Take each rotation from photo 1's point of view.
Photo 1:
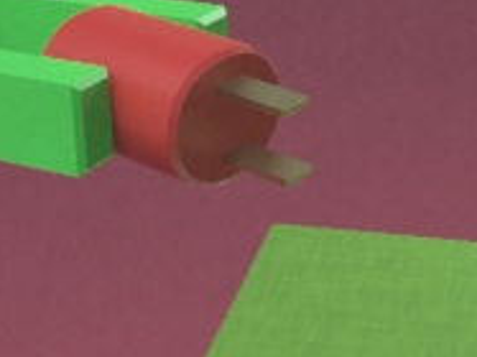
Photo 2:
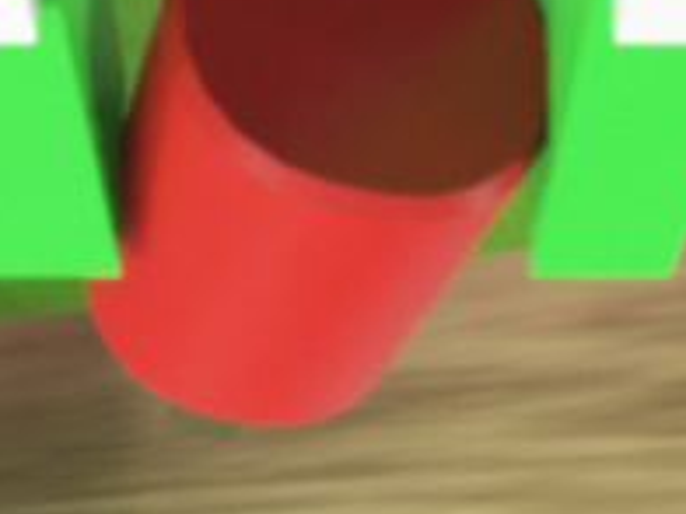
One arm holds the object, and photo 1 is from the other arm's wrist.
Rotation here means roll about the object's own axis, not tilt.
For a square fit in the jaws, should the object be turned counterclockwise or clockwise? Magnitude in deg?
5° clockwise
